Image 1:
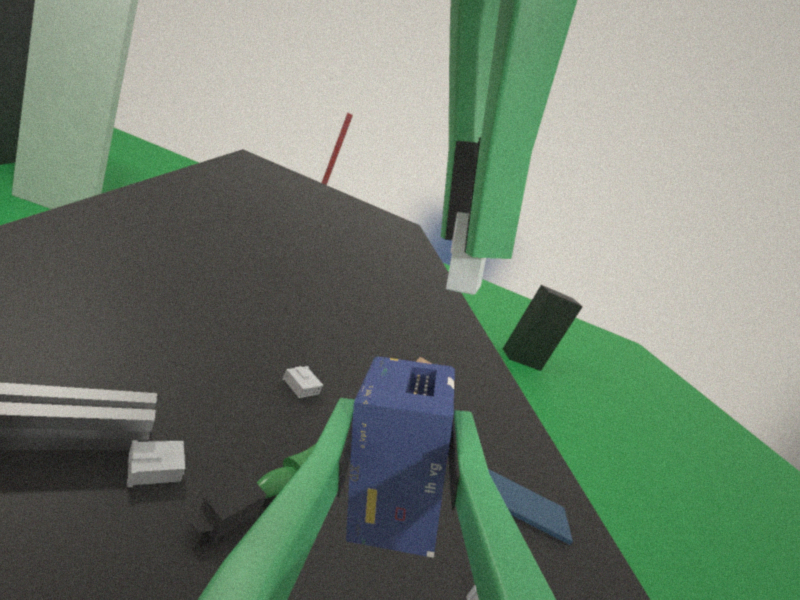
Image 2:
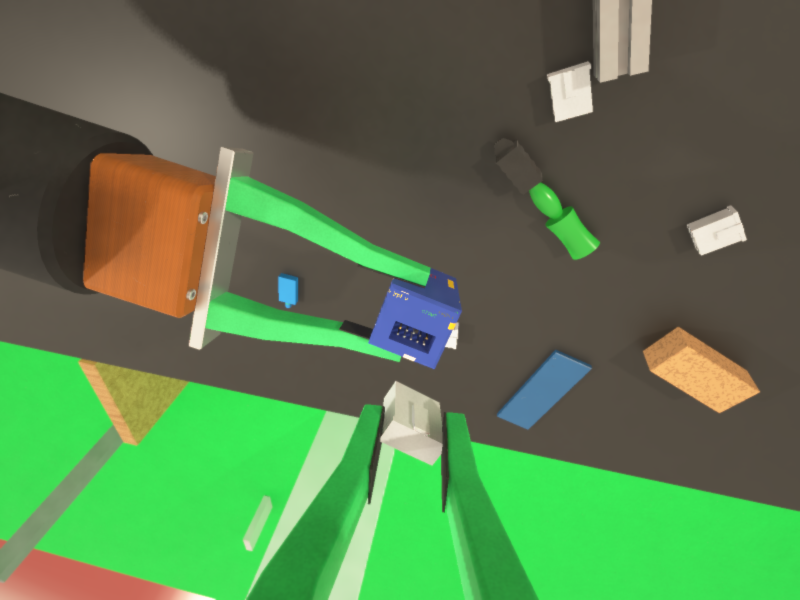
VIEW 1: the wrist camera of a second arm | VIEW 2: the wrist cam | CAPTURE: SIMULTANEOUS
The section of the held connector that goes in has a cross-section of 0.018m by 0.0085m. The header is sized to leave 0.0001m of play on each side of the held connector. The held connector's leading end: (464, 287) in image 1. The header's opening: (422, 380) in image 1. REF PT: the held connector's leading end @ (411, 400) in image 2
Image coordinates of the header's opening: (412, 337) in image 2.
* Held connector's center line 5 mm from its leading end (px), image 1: (467, 272)
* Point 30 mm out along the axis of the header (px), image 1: (431, 291)
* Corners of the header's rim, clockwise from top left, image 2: (395, 320), (436, 336), (428, 354), (388, 338)
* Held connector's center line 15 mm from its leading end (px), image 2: (412, 427)
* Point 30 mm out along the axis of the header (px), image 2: (407, 371)
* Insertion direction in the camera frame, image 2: [0.08, -0.31, 0.95]
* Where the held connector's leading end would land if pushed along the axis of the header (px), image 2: (415, 361)
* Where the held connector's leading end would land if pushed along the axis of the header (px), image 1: (452, 376)
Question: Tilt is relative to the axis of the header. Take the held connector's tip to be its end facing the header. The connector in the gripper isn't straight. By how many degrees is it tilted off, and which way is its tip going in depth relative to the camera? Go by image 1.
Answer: 5°, tip toward the camera
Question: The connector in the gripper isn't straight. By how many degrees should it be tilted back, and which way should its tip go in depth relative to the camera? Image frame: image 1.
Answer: 5°, tip away from the camera
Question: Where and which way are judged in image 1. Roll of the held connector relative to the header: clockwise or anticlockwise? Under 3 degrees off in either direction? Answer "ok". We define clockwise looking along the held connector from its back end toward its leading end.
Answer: Clockwise
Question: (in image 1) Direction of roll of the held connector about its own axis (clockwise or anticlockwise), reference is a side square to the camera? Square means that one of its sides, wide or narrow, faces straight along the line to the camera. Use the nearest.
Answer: Clockwise
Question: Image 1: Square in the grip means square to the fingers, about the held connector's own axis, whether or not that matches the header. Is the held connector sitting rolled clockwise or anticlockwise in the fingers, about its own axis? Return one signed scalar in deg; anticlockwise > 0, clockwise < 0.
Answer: -27
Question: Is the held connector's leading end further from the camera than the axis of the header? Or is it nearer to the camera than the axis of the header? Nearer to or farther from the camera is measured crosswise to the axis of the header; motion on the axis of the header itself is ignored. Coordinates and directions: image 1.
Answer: Further
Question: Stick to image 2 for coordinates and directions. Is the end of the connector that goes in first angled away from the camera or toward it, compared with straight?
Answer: toward
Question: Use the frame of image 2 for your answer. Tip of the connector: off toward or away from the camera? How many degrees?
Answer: Toward, 4°
